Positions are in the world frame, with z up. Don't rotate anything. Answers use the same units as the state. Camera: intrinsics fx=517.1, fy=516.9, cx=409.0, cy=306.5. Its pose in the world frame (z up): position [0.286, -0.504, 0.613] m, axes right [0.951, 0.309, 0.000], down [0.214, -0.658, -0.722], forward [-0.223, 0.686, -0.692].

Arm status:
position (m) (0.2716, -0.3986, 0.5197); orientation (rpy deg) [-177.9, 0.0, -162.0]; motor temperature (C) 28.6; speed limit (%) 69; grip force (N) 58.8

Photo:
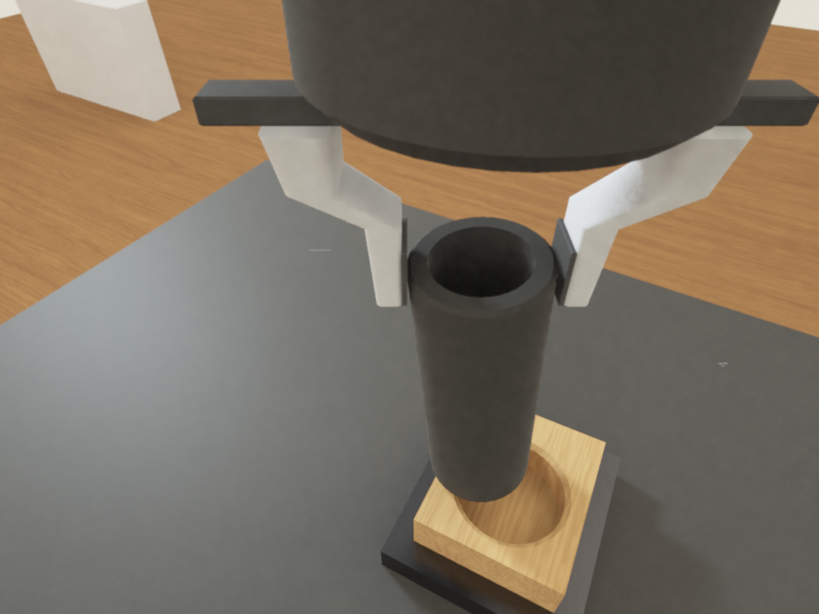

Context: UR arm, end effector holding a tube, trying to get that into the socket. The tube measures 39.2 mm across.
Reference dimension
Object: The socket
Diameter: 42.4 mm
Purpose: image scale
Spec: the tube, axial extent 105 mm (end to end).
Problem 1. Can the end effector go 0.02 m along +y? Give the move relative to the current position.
(0.0000, 0.0200, 0.0000)

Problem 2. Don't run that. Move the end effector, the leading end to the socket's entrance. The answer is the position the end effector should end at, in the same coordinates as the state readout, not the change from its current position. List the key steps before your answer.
Now at (0.2716, -0.3986, 0.5197)
Move by (0.0152, -0.0074, -0.0044)
x: 0.2716 + 0.0152 = 0.2868
y: -0.3986 - 0.0074 = -0.4060
z: 0.5197 - 0.0044 = 0.5153
So: (0.2868, -0.4060, 0.5153)
